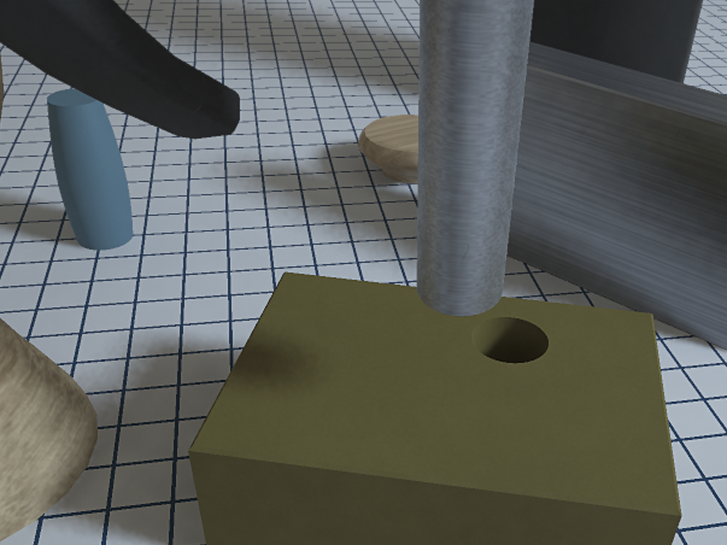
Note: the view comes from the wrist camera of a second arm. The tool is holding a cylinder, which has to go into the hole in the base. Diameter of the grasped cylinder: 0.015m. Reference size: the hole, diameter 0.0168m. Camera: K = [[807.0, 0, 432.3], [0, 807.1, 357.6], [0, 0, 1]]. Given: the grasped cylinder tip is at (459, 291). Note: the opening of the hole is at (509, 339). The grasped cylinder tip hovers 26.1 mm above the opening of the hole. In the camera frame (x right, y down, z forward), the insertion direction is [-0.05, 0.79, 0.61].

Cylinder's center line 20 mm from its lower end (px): (465, 192)
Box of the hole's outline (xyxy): [471, 317, 548, 363]
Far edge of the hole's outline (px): (511, 317)
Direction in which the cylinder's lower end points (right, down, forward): [-0.02, 0.72, 0.70]
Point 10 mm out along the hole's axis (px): (515, 300)
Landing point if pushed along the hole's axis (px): (450, 404)
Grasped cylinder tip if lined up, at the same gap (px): (524, 232)
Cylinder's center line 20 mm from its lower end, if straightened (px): (467, 185)
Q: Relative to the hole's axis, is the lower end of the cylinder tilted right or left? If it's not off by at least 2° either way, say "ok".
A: ok
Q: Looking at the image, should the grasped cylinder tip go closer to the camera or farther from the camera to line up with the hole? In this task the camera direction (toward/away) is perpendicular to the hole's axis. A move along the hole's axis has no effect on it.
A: Farther
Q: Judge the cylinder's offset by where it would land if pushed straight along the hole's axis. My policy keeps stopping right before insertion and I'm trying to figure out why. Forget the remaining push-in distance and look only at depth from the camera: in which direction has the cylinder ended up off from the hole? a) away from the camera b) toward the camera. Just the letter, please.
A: b
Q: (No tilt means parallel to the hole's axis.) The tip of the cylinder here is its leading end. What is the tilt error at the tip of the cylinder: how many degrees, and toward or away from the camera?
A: 7° away from the camera
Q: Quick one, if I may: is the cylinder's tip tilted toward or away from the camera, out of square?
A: Away
